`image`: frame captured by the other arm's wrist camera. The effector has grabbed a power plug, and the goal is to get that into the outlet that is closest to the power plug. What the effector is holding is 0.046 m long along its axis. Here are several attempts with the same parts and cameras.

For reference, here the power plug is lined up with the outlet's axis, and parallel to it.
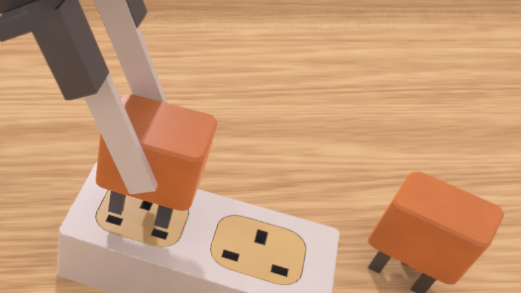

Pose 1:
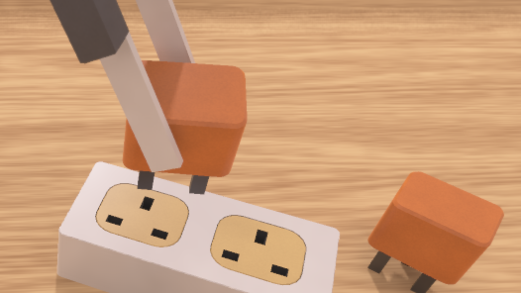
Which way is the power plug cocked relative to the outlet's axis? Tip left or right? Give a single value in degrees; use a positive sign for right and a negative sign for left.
+1

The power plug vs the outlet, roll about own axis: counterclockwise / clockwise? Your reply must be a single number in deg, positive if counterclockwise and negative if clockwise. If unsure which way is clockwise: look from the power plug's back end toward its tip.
+14
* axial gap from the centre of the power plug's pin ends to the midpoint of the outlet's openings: 28.5 mm

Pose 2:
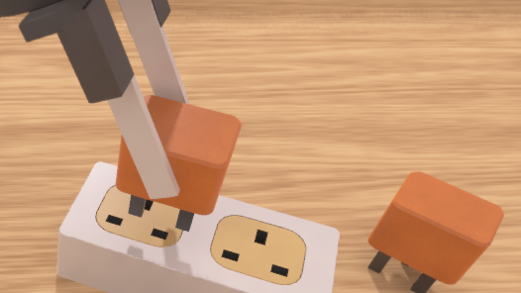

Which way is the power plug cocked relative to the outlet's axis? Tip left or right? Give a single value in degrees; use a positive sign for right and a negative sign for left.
0

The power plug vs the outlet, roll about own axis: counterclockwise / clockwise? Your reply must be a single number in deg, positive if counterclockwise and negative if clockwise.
0
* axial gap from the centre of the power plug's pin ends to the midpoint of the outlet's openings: 9.3 mm
